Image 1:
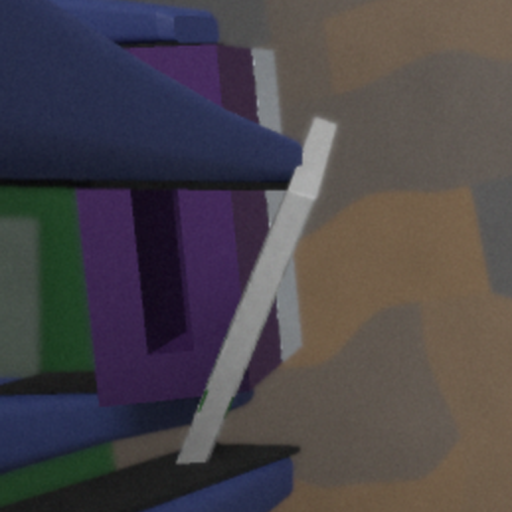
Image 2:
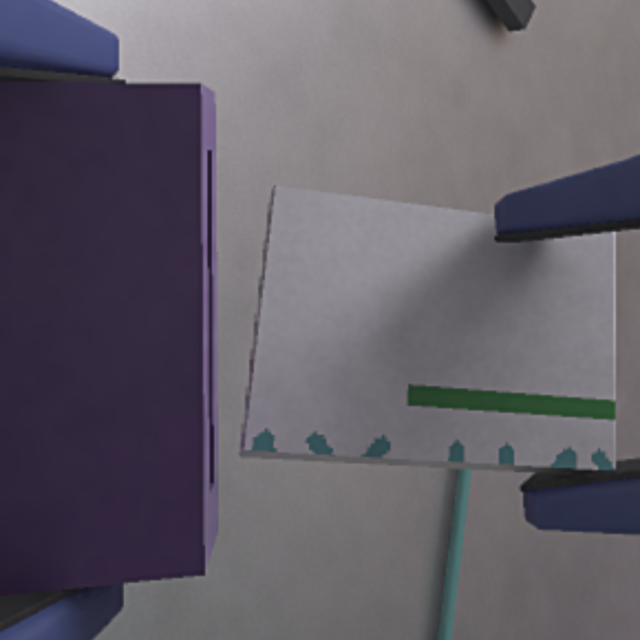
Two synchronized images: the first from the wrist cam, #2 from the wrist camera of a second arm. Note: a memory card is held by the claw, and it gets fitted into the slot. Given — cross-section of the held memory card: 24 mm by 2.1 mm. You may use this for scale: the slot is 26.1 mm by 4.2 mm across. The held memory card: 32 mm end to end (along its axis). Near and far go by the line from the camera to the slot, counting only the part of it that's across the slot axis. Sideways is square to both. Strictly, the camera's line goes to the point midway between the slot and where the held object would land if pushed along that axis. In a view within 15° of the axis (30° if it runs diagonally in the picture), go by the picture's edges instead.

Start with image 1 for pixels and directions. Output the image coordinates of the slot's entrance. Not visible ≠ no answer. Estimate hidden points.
[157, 225]

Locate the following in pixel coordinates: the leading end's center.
[281, 228]

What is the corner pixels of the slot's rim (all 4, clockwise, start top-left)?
[120, 97], [167, 94], [194, 350], [147, 355]

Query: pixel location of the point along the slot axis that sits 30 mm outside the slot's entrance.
[30, 266]

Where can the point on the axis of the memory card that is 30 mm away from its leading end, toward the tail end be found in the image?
[248, 324]

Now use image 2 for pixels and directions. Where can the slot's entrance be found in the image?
[210, 319]

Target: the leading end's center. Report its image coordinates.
[256, 316]

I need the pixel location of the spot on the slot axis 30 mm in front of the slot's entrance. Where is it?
[599, 302]

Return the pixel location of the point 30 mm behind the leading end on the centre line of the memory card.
[593, 347]

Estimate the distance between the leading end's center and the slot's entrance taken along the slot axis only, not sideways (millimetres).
3 mm

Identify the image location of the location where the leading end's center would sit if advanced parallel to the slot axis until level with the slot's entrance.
[221, 317]

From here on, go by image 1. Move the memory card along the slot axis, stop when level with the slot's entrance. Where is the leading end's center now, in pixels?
[287, 225]

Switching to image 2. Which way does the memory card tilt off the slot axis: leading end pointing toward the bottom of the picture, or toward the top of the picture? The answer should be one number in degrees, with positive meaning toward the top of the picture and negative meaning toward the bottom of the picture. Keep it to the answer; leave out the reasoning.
8.4

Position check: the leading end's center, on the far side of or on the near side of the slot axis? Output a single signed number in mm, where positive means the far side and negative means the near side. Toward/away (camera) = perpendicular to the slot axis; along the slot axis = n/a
12

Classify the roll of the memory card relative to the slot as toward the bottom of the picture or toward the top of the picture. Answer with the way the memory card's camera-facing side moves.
up

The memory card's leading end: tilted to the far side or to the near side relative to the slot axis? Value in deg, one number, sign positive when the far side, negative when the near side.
-7.8

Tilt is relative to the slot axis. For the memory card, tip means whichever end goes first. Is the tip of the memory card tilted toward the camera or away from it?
toward

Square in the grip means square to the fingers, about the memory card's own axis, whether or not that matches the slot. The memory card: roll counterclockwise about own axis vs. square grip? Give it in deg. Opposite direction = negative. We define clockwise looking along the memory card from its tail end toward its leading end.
-19.1
